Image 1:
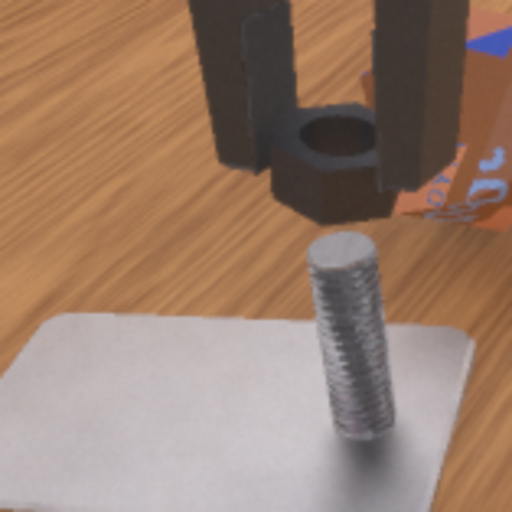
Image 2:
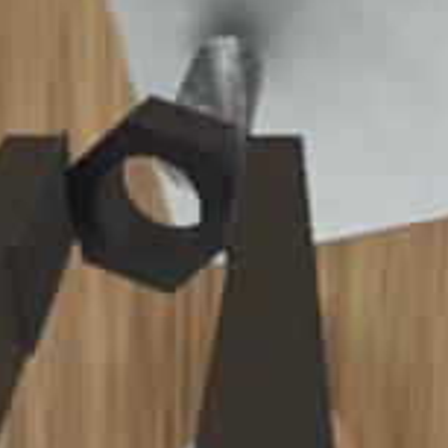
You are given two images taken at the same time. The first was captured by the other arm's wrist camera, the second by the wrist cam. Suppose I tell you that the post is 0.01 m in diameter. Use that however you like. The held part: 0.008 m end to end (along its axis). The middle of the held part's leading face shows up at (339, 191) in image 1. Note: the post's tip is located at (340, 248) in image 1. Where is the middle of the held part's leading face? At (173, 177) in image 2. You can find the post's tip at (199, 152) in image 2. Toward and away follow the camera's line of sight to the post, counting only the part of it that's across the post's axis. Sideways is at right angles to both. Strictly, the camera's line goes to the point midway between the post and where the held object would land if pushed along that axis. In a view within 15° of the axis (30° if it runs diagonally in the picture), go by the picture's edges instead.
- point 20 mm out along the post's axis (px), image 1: (322, 115)
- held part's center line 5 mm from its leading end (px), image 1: (339, 158)
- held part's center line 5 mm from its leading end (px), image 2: (158, 195)
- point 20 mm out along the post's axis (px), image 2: (174, 226)
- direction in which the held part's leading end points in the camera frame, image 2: [0.17, -0.27, 0.95]
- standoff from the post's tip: 10 mm
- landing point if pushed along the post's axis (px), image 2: (186, 145)
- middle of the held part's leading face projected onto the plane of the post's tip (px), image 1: (347, 252)
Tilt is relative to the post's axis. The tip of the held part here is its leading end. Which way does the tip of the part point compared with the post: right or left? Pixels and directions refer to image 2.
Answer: Right
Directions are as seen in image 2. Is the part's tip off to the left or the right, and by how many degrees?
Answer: The right, 9°
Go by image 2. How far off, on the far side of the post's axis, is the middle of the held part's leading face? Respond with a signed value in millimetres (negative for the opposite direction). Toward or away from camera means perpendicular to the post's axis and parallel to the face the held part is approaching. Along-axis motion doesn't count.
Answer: 0
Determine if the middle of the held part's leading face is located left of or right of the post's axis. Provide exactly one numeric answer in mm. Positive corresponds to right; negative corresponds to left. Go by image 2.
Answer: -2
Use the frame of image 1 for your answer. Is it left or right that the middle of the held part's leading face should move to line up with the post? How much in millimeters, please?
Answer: left, 1 mm
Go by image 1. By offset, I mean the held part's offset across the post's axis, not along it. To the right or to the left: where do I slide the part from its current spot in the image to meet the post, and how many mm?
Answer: To the left, 1 mm
